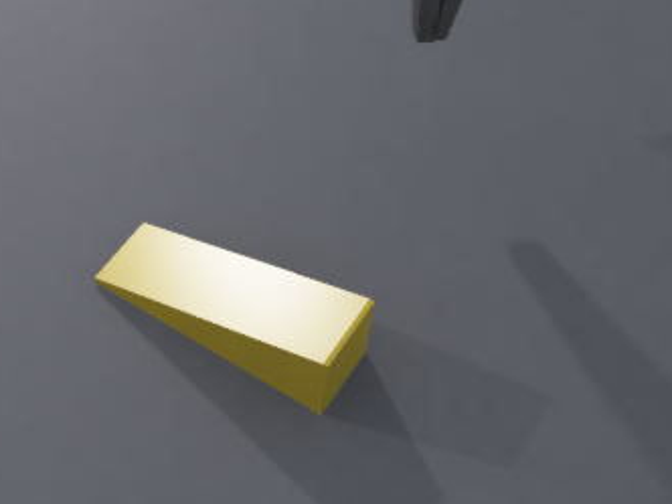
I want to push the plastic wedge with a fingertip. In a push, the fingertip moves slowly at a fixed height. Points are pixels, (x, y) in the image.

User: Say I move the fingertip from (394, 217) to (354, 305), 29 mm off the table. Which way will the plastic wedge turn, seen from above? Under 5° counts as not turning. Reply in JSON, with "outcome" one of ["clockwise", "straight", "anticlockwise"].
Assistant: {"outcome": "clockwise"}
